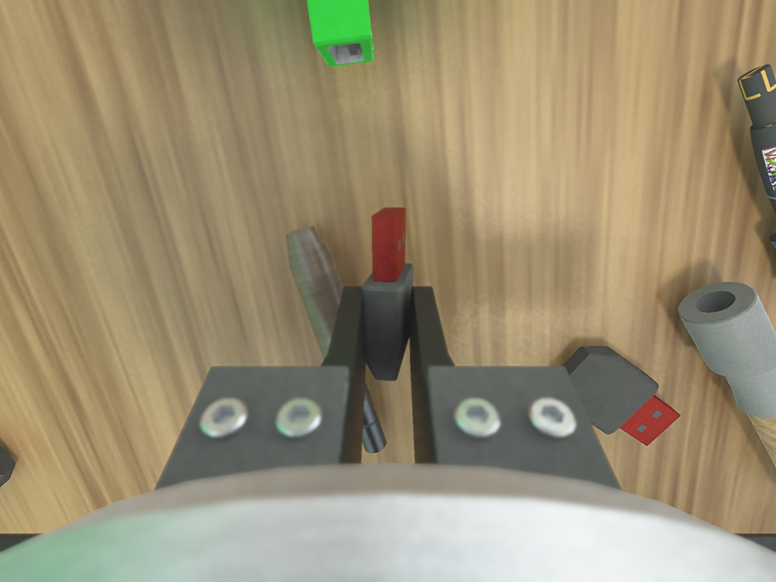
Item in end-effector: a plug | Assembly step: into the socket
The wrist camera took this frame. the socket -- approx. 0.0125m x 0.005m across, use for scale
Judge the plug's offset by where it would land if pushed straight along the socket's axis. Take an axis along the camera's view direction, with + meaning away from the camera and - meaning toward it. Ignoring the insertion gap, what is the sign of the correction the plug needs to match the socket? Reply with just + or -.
+
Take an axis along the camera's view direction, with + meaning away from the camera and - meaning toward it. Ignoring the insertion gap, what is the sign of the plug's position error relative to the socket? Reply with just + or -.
-
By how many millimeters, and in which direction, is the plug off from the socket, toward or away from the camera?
2 mm toward the camera
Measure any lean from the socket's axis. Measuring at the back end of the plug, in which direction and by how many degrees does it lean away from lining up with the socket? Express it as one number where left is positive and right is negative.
+7°
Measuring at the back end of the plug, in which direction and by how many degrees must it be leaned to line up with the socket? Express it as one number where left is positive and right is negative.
-7°
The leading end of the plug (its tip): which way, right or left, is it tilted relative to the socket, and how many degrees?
Right, 7°
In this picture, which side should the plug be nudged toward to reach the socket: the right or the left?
It should be nudged toward the left.
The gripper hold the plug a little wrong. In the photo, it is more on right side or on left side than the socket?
Right side
